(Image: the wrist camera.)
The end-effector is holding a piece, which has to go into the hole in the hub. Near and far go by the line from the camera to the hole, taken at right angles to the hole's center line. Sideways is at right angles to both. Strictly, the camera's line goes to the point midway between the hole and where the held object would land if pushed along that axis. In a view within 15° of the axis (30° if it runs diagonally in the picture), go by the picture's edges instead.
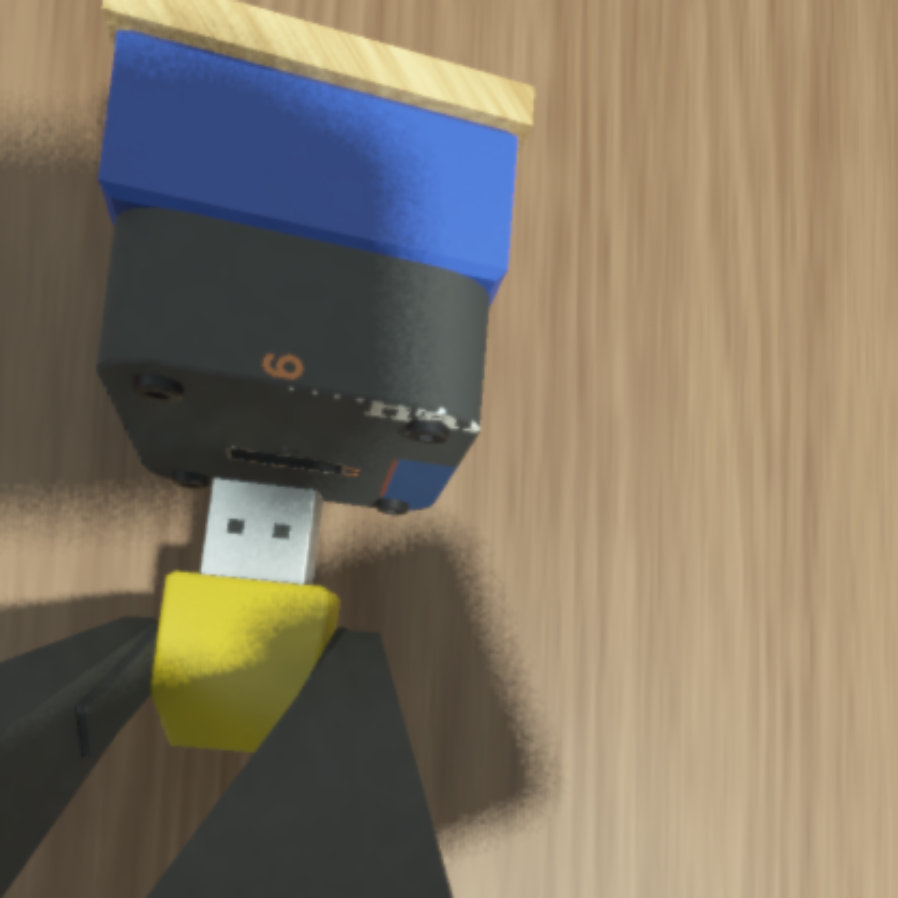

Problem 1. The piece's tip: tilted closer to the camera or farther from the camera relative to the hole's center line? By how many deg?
1 degree closer

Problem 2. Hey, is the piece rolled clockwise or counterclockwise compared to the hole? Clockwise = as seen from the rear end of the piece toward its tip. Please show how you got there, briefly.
Across its tip, its midline runs from (218, 481) to (320, 492)
Matched to the hole, that would run from (216, 478) to (321, 495)
So it's rolled about 14° counterclockwise
Answer: counterclockwise

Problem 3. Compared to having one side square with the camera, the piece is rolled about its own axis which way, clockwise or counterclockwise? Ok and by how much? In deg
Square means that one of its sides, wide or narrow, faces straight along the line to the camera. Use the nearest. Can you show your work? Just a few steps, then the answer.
Across its tip, its midline runs from (218, 481) to (320, 492)
Square to the camera, that would run from (216, 478) to (321, 495)
So it's rolled about 16° counterclockwise
Answer: 16 degrees counterclockwise

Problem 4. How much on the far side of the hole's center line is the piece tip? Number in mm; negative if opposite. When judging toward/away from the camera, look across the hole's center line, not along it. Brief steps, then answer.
Tip at (269, 487), hole at (287, 461)
Gap along the axis ≈ 2.7 mm
Pushed straight in, it lands at (272, 465)
Its miss has a component of 6.6 px farther from the camera
Scale that way ≈ 2.02 px/mm
Offset = 6.6 / 2.02 = 3.3 mm
Answer: 3.3
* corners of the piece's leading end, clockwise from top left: (212, 476), (316, 488), (324, 497), (224, 485)
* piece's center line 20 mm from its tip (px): (248, 648)
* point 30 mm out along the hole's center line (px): (262, 709)
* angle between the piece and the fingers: 61 degrees
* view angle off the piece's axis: 78 degrees
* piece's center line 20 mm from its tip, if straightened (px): (253, 649)
